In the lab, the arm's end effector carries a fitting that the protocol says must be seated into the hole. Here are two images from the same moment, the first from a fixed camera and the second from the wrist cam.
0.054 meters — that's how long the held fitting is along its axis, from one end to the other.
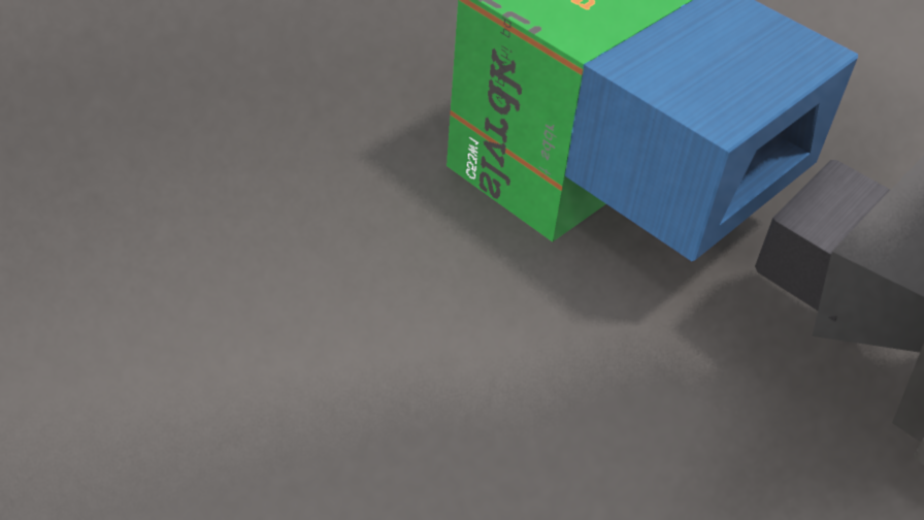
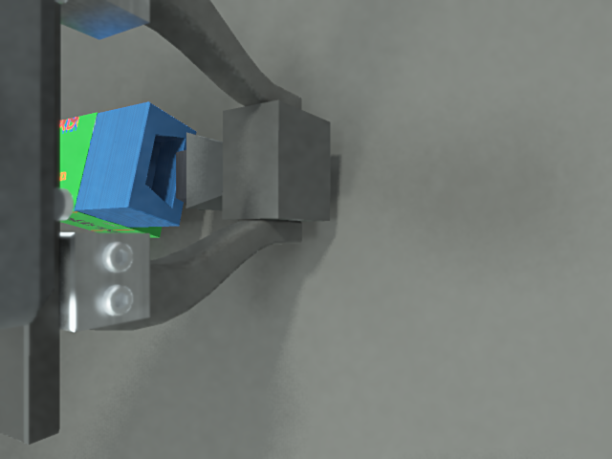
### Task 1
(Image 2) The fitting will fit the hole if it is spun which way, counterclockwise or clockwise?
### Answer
clockwise
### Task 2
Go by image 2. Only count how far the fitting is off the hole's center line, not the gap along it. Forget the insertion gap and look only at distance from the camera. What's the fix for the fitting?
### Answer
Move it toward the camera.
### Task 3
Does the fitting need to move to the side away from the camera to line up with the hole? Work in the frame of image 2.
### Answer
No
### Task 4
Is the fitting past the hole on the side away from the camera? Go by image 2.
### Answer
Yes
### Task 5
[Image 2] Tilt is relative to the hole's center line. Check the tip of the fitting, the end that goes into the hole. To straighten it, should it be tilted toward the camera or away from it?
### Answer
Toward the camera
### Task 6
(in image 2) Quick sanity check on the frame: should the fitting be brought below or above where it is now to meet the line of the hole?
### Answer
Above
